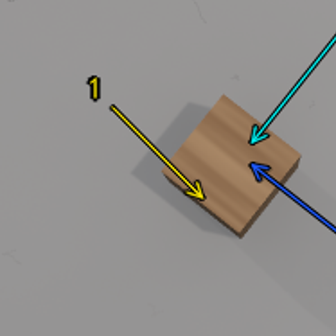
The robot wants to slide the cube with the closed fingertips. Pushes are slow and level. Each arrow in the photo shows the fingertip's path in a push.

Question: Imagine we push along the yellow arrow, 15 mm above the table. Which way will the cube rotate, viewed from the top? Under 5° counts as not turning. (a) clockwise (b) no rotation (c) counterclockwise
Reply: c
